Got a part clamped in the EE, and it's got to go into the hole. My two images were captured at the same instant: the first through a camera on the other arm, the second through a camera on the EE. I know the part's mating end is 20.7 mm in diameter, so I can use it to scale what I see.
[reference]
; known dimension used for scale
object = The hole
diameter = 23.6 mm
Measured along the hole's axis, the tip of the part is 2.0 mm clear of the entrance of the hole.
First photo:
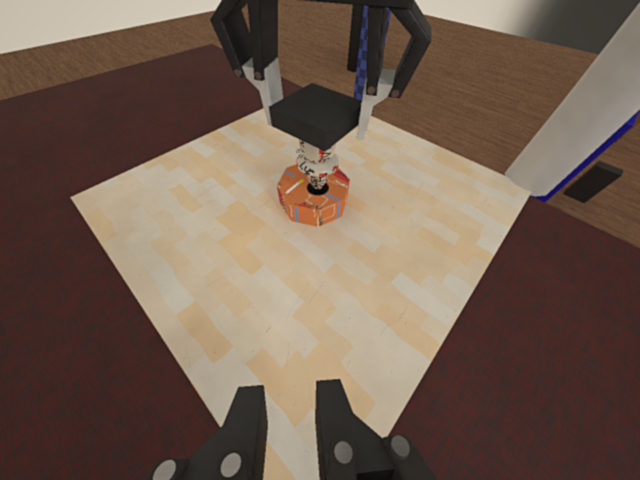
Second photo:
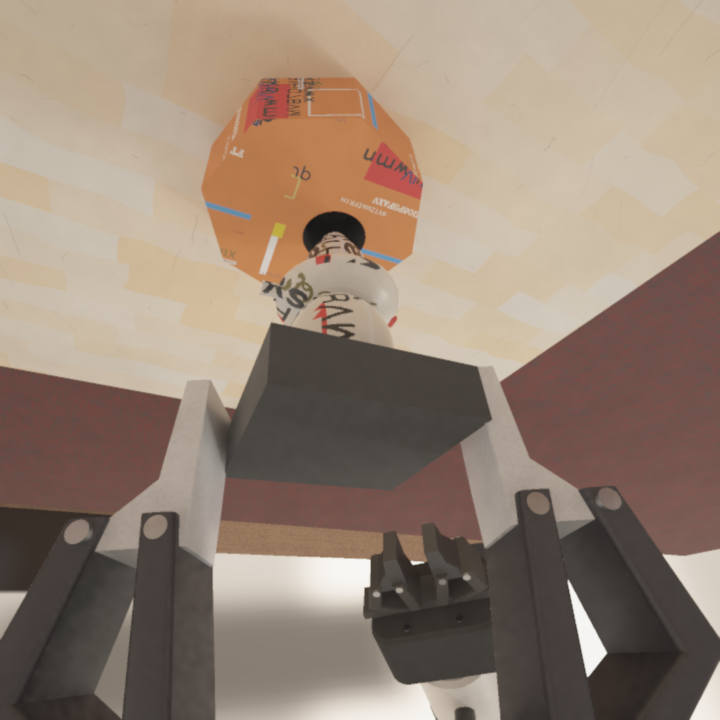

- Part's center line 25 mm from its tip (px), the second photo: [337, 290]
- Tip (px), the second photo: [334, 241]
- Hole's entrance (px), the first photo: [317, 187]
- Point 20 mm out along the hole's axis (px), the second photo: [336, 276]
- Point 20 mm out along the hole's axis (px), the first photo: [317, 172]
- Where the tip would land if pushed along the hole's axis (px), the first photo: [317, 187]
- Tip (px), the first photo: [317, 186]
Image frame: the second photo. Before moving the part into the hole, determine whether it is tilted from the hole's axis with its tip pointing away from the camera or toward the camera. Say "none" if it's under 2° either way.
none
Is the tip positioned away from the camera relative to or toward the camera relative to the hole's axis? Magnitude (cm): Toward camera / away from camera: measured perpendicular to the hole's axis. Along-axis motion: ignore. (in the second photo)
0.00 cm
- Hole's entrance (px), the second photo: [334, 238]
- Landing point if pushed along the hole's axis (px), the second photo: [334, 238]
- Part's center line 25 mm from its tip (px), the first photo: [317, 166]
